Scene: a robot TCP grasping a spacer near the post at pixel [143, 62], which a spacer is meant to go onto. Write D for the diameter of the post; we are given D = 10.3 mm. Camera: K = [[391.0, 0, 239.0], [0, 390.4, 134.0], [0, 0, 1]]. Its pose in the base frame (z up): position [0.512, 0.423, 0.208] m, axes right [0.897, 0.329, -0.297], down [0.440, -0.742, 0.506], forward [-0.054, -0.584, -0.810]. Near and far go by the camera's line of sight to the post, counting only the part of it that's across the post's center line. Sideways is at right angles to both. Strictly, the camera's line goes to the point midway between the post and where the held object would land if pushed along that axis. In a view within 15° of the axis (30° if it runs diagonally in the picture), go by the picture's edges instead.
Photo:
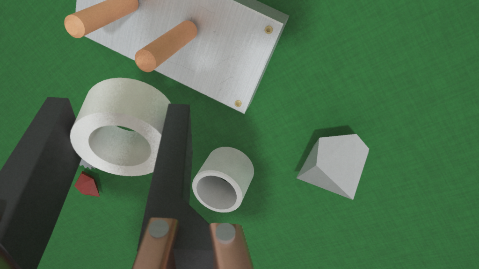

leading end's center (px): x=131, y=112
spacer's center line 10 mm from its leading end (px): x=124, y=132
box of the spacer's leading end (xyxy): [85, 77, 175, 141]
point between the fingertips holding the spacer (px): x=124, y=127
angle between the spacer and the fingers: 0.0 deg
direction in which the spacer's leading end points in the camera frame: [0.03, -0.73, 0.69]
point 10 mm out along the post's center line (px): x=130, y=71
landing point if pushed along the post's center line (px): x=176, y=72
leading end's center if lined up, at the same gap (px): x=91, y=99
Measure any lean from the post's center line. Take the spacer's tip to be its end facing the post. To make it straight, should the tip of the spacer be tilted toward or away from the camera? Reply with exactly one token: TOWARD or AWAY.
TOWARD
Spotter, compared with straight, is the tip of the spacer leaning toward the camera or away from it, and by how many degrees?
Away from the camera, 2.8°
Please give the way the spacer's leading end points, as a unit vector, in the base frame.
[-0.33, 0.15, -0.93]
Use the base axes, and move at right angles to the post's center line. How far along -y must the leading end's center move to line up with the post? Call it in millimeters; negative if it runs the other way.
+2.8
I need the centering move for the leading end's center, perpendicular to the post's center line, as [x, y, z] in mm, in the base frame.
[-15.3, -2.8, 0.0]
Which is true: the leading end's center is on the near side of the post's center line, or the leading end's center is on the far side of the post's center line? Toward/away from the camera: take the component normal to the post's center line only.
near side
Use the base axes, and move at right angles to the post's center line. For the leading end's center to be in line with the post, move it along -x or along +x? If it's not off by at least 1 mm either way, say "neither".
-x
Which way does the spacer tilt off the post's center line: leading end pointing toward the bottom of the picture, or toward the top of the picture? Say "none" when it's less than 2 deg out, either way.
up
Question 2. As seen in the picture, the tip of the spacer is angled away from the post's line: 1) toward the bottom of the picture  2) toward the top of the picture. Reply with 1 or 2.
2
